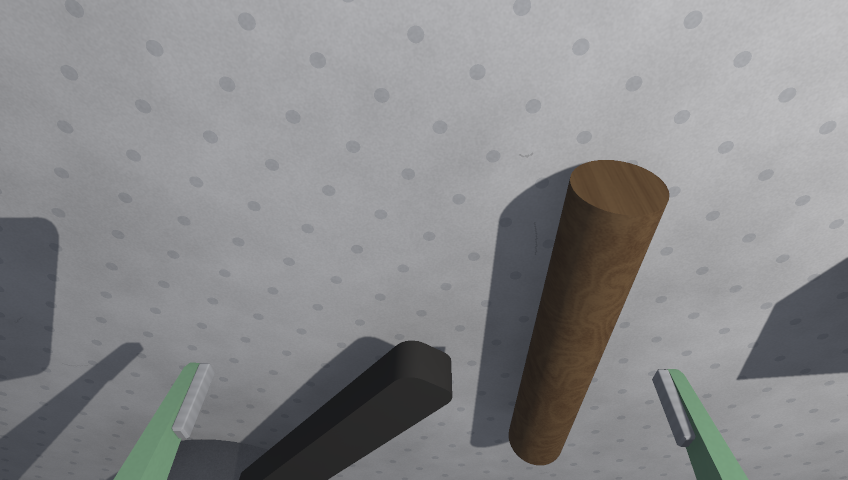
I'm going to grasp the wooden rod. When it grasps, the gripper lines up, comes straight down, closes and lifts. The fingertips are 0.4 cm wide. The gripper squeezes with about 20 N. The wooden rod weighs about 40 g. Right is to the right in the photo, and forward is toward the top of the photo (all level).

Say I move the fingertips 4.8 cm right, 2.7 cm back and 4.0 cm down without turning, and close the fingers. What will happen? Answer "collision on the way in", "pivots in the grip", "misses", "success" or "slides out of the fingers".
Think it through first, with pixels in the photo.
Open fingertips: [424, 310] and [731, 314]
Their height above the table: 1.3 cm
Way in: clear.
The fingers overlap it by 1.2 cm from their tips.
Width at the pads: 2.3 cm
Once gripped, the pads press on it about 5° from head-on.
Weight: about 40 g
Center of mass: [565, 347], 2.0 cm horizontally from the middle of where it's gripped
The pads can hold that.
Answer: success
